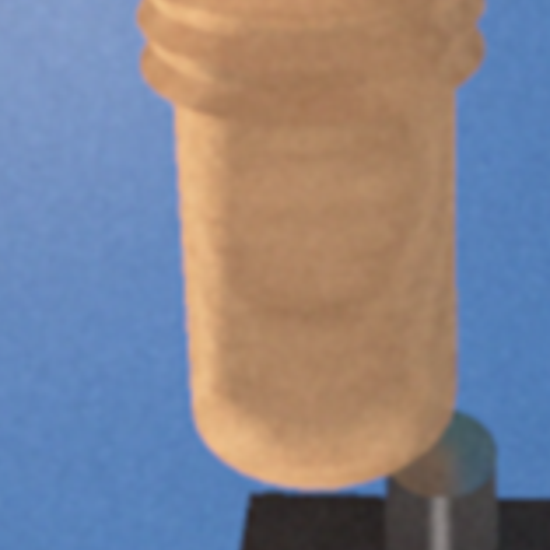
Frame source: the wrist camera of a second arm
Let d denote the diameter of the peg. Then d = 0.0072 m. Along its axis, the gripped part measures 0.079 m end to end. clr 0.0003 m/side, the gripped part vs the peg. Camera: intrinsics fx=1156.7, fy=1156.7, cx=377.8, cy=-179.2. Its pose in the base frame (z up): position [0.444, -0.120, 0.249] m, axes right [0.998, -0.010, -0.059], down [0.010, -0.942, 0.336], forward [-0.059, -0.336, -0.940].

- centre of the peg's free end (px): [440, 451]
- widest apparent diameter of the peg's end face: 114 px
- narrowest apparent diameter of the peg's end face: 89 px
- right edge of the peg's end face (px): [497, 449]
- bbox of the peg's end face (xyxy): [383, 408, 497, 497]
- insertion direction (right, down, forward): [0.02, 0.96, 0.26]
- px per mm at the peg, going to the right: 15.9
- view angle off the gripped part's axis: 51°
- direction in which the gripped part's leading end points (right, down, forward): [0.02, 0.98, 0.21]
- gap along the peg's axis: 3.4 mm
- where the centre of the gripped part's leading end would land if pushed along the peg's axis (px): [327, 435]
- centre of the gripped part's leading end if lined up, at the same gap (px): [440, 405]
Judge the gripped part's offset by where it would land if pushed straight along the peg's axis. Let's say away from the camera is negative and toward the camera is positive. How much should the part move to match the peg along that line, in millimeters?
+1.5 mm
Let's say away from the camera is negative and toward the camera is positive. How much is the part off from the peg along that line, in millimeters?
-1.5 mm
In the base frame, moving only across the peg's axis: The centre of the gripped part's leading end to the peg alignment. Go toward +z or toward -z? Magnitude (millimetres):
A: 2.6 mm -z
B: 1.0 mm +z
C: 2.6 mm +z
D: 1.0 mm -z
B
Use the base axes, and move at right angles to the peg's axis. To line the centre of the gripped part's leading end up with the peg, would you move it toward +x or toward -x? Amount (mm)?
+x, 7.3 mm
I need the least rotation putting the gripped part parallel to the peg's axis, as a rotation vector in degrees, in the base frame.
[3, 0, 0]
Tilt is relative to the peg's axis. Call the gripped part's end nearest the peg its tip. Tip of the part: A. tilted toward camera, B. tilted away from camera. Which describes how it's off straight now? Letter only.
A
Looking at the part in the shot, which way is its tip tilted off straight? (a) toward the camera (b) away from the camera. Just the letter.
a
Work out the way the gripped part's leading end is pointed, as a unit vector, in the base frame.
[0.02, -0.99, 0.12]
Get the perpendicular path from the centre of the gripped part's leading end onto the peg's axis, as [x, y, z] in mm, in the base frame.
[7.3, 0.2, 1.0]
